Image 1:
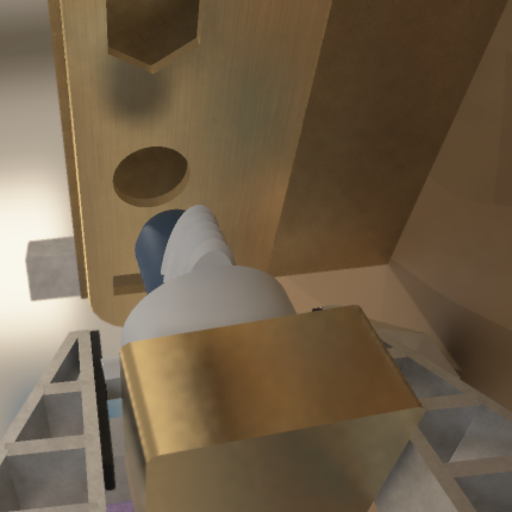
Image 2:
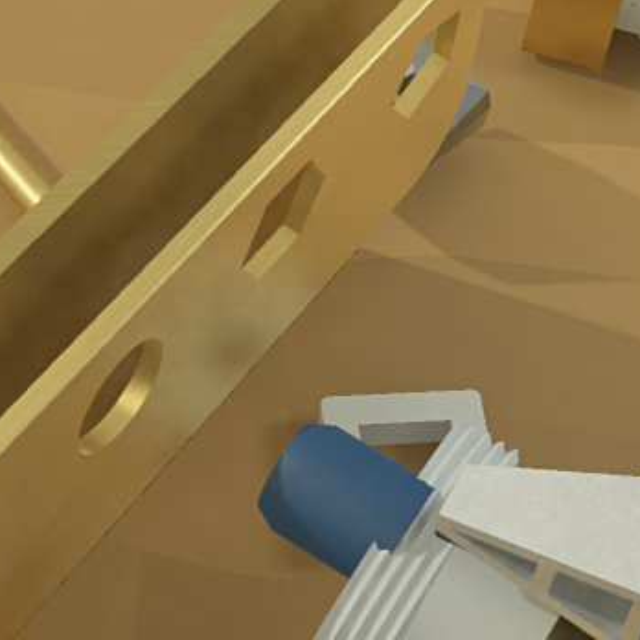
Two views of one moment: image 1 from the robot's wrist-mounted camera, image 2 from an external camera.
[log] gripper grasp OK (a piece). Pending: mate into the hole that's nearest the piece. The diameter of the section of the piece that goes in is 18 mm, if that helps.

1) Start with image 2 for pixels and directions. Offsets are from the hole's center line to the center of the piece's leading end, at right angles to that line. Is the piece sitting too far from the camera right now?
Yes
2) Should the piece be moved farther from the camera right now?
No
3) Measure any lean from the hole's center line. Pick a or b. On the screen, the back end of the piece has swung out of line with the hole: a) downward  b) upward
b
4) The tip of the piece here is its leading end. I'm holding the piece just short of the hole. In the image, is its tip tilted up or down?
Down
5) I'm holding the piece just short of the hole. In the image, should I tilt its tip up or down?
Up
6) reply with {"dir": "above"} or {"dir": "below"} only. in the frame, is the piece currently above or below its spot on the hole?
{"dir": "above"}
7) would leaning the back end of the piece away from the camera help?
no
